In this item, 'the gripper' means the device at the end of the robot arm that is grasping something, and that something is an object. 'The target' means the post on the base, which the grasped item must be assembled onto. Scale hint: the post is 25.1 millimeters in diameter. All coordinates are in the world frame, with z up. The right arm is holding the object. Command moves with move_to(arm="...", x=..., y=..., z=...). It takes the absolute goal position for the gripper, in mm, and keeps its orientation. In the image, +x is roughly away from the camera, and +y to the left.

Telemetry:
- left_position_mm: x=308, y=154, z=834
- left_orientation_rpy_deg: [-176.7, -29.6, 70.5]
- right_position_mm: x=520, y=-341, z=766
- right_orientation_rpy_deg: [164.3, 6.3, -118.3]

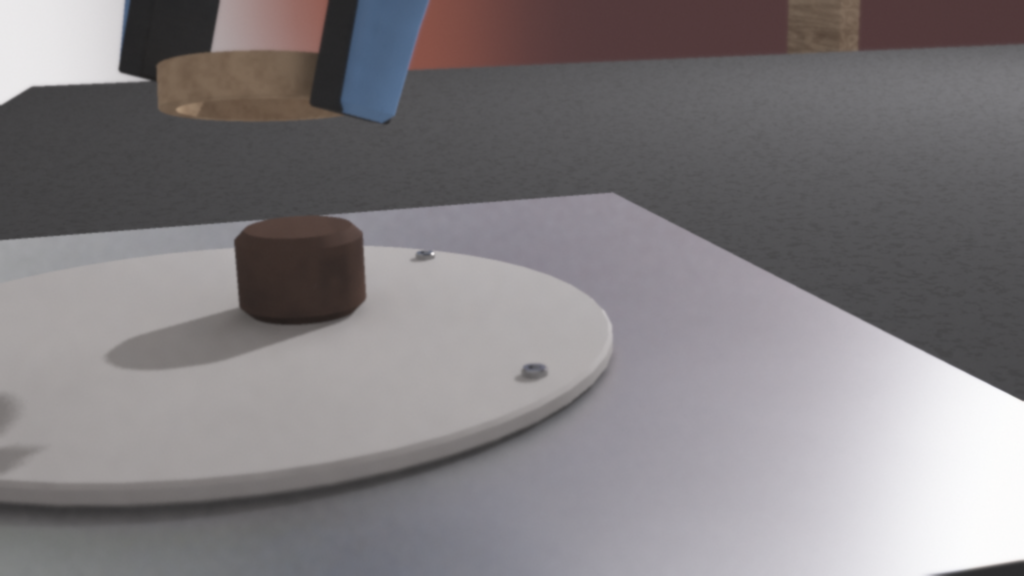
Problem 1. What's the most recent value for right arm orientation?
[164.3, 6.3, -118.3]
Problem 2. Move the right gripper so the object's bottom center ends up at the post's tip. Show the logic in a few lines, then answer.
Now at x=520, y=-341, z=766
Move by x=6, y=-4, z=-24
x: 520 + 6 = 526
y: -341 - 4 = -345
z: 766 - 24 = 742
=> move_to(arm="right", x=526, y=-345, z=742)
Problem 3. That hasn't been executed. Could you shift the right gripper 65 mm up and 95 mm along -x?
move_to(arm="right", x=425, y=-341, z=831)
